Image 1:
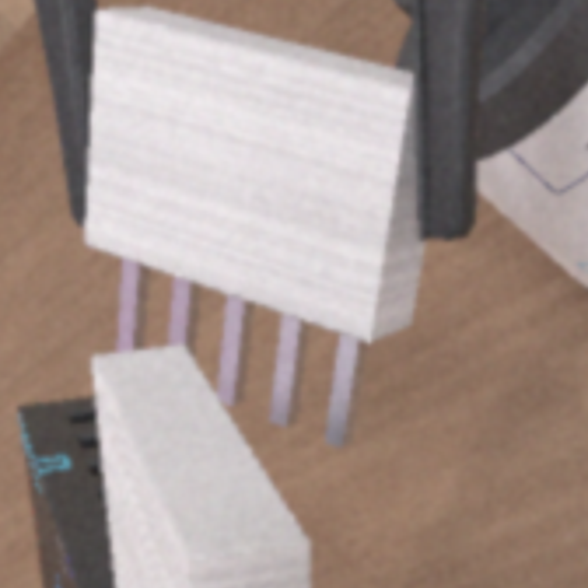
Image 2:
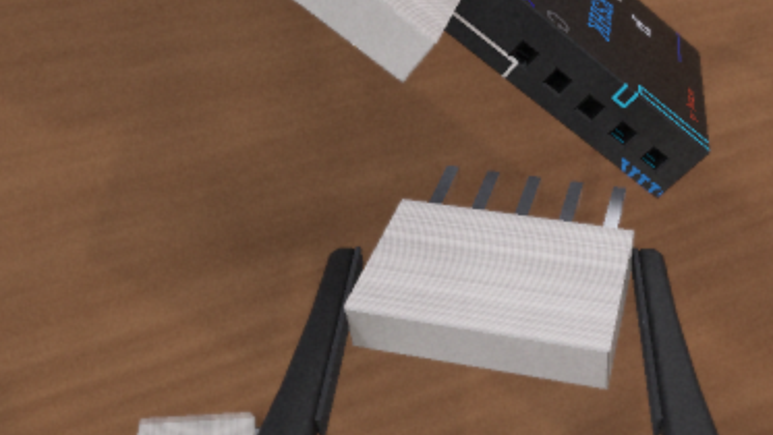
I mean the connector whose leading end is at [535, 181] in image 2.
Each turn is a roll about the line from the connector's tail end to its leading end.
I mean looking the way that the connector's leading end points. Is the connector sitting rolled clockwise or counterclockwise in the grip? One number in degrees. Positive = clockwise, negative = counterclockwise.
-2

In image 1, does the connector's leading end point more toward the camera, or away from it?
Away

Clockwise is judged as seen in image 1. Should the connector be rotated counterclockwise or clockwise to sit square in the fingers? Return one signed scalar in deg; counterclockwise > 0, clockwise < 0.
-2
